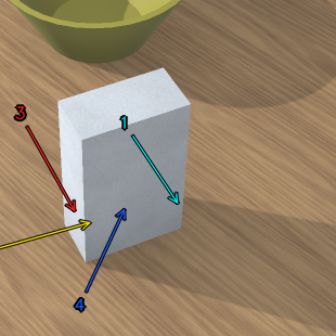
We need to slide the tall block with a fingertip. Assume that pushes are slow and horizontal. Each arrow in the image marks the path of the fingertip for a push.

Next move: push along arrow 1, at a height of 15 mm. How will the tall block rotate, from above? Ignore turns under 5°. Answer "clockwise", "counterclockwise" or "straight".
clockwise
